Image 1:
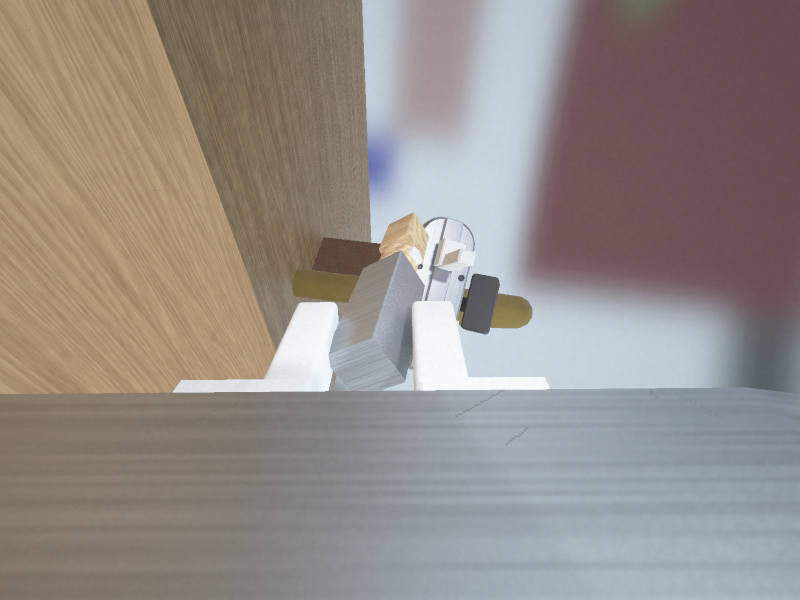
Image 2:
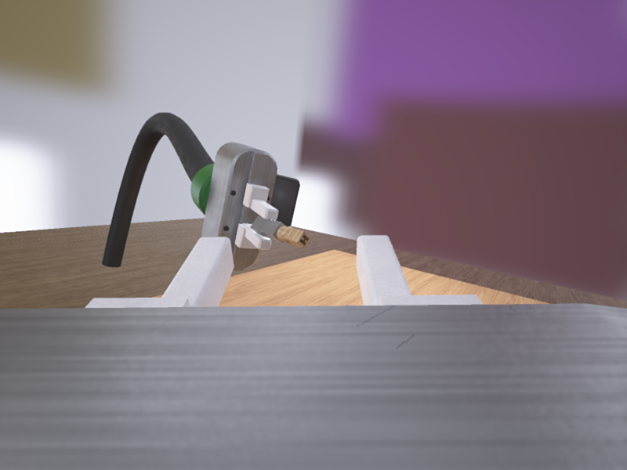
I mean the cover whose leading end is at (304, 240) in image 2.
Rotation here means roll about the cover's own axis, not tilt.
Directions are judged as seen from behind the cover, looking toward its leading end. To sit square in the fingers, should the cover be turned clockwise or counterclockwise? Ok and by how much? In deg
Clockwise, 30.5 degrees
